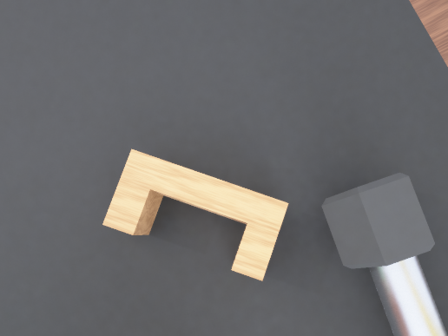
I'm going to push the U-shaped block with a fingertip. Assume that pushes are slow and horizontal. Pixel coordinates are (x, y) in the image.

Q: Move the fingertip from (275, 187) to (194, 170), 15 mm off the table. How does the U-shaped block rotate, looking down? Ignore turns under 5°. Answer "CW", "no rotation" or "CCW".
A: no rotation
